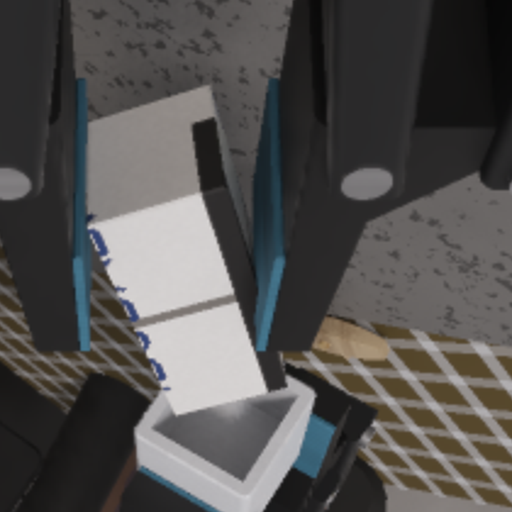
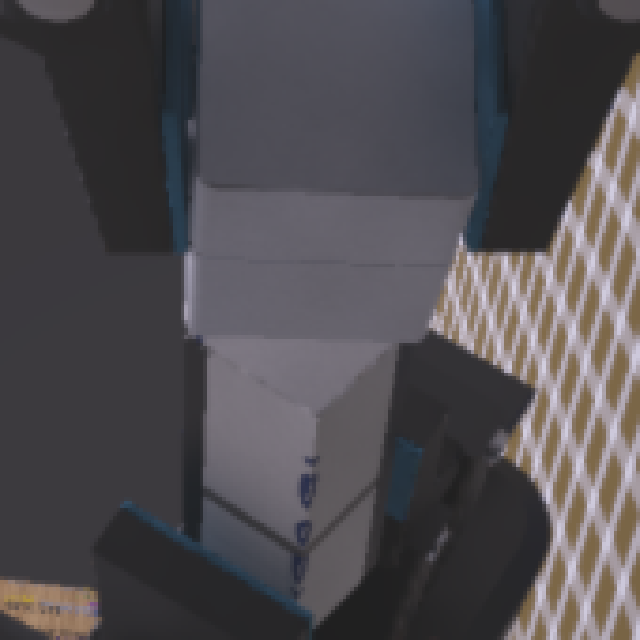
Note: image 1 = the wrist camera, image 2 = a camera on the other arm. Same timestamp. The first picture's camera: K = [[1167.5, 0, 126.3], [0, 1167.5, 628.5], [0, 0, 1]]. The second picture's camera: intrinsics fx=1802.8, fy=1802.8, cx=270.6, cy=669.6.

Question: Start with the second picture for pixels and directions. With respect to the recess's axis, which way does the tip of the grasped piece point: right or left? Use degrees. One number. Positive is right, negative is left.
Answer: -4
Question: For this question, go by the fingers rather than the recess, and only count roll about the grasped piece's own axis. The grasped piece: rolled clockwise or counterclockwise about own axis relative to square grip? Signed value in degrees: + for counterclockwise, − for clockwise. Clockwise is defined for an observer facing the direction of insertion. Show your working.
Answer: Across its tip, its midline runs from [237, 290] to [368, 369]
Square in the fingers, that would run from [232, 294] to [372, 364]
So it's rolled about 5° counterclockwise
Final answer: 5
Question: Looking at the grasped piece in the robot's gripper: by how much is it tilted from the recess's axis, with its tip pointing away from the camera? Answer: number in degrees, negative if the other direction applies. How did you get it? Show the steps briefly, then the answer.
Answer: Tip at [301, 329]
30 mm back along its center line: [283, 528]
If it were straight, that would be at [276, 452]
The difference has a component of 79.1 px towards the camera
At about 8.59 px/mm, that's 79.1 / 8.59 = 9.2 mm
Its back end leans asin(9.2 / 30) = 18° that way, so its tip points away from the camera
Final answer: 18
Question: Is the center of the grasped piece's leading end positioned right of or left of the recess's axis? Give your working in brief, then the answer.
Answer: Tip at [301, 329], recess at [306, 231]
Gap along the axis ≈ 15.6 mm
Pushed straight in, it lands at [318, 247]
Its miss has a component of 15.0 px right
Scale that way ≈ 11.7 px/mm
Offset = 15.0 / 11.7 = 1.3 mm
Final answer: right
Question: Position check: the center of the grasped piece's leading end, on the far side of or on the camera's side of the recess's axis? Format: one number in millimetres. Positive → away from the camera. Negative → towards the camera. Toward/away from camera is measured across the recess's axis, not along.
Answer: -1.2
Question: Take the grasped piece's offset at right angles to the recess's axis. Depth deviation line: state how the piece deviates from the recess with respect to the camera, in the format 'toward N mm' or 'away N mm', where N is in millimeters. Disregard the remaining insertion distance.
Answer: toward 1.2 mm
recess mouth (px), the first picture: [225, 412]
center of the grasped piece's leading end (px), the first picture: [224, 356]
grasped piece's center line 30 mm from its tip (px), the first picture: [167, 203]
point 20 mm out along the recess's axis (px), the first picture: [231, 353]
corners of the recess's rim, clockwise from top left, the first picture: [207, 343], [299, 395], [243, 482], [151, 428]
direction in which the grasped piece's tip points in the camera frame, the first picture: [0.29, 0.38, 0.88]
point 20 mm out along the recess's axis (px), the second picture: [286, 335]
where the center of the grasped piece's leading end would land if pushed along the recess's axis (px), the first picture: [220, 401]
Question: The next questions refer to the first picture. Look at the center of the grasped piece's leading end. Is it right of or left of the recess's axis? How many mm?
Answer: left, 0.8 mm
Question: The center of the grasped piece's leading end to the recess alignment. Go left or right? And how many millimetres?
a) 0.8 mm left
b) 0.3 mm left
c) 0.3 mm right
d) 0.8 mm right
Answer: d
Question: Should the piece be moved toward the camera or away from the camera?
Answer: toward the camera
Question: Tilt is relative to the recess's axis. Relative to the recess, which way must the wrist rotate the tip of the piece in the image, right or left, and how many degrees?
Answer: Left, 16 degrees
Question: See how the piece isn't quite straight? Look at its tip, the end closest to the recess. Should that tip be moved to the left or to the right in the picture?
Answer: Left
